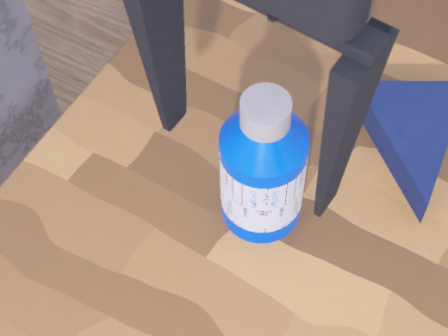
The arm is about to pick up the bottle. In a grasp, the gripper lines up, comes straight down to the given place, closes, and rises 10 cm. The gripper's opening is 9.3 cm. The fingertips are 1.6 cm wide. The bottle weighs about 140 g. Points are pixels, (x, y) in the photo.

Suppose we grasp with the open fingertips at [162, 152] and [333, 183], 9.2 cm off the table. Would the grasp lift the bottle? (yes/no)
no
